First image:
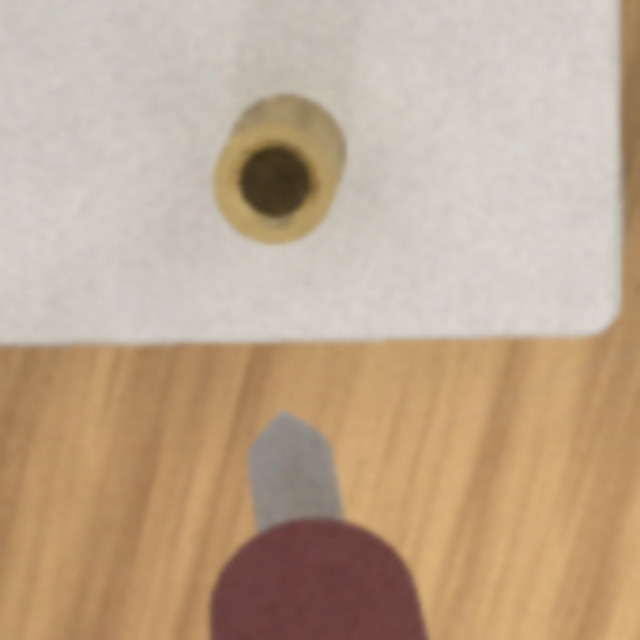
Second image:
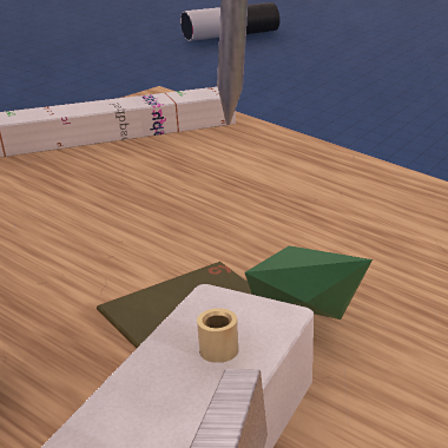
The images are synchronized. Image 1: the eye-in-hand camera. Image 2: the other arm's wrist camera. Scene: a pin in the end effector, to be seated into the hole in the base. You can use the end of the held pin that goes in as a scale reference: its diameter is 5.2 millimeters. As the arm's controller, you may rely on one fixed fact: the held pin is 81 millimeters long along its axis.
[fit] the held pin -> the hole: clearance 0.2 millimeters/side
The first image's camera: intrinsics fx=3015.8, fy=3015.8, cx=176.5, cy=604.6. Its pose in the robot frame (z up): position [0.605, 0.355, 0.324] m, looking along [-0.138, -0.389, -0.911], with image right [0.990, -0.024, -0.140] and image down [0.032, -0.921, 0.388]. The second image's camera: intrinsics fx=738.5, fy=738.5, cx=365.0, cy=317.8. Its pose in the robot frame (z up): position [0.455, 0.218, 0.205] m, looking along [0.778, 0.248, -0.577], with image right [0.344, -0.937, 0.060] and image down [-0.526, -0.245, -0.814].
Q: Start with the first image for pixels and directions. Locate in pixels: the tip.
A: (283, 416)
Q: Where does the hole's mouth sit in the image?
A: (273, 184)
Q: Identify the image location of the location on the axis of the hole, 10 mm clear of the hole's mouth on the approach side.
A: (258, 220)
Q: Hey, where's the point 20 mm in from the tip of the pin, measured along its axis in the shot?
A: (302, 541)
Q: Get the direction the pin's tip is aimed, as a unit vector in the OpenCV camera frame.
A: [-0.02, -0.41, 0.91]
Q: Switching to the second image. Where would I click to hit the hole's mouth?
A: (217, 319)
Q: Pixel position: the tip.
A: (228, 124)
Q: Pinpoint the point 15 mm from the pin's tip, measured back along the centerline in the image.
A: (232, 48)
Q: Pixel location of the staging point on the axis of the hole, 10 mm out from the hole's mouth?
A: (214, 284)
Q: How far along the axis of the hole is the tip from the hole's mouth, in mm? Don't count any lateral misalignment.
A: 46.7 mm
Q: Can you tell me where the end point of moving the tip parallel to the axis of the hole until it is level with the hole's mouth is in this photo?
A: (237, 309)
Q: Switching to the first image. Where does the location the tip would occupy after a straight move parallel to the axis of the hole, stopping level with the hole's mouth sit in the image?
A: (349, 214)
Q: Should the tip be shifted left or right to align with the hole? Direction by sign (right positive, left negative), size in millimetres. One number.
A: -6.2
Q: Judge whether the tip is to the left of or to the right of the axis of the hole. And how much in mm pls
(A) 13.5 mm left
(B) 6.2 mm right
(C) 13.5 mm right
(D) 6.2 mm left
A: B
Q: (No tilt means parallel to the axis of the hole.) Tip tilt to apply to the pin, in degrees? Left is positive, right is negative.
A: -9°
